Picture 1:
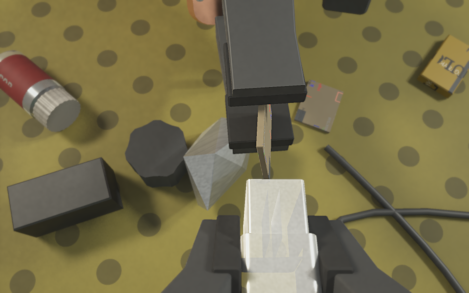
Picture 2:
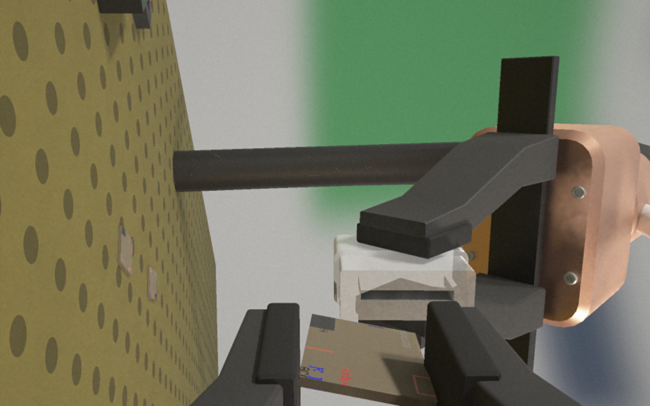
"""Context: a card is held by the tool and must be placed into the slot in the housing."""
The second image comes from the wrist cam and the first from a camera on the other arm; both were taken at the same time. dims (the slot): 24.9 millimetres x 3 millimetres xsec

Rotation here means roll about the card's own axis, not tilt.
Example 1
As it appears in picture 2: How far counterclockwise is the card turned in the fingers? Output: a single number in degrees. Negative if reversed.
-10
